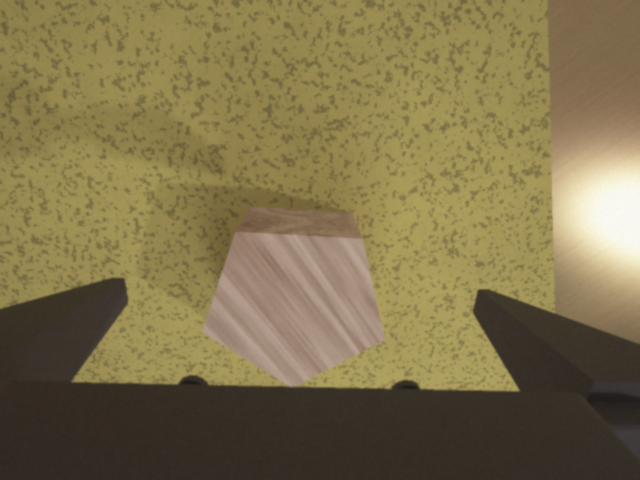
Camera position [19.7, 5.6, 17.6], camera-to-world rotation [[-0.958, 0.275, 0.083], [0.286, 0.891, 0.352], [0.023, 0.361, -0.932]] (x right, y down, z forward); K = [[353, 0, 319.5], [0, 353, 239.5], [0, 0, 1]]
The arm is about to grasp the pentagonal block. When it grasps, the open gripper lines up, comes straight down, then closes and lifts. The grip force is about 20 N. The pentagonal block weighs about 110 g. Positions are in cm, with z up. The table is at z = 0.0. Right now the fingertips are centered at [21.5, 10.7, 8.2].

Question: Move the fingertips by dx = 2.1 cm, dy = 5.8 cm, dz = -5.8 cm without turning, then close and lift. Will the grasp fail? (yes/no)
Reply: yes

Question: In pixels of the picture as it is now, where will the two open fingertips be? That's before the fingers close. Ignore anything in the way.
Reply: [199, 340] and [403, 345]

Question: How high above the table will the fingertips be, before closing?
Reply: 2.4 cm
